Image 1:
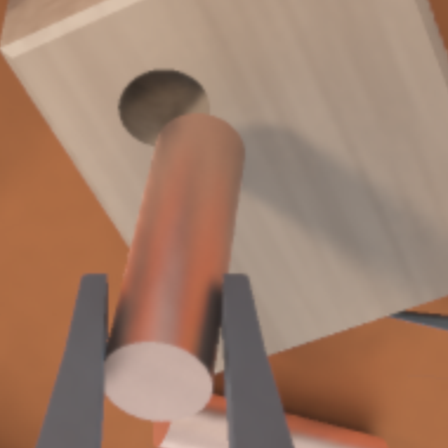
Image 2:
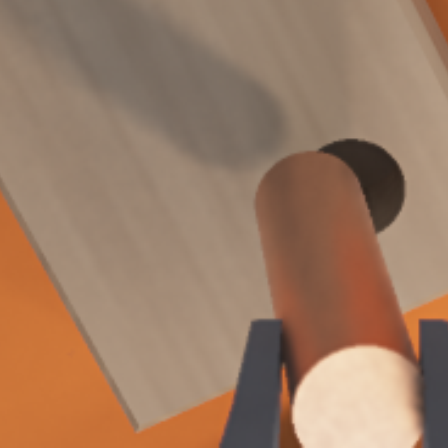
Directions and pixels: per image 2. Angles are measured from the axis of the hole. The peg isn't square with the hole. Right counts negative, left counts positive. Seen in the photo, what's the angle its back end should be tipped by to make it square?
7°

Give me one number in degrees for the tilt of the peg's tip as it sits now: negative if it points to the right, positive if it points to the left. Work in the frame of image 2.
+7°

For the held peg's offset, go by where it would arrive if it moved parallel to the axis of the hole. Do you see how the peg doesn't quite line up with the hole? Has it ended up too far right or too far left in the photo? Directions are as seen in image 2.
It's ended up too far left.

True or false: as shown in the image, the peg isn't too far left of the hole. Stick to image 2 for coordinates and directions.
False

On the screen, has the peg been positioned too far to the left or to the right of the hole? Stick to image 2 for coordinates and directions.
It has been positioned too far to the left.

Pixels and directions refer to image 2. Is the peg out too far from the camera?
No
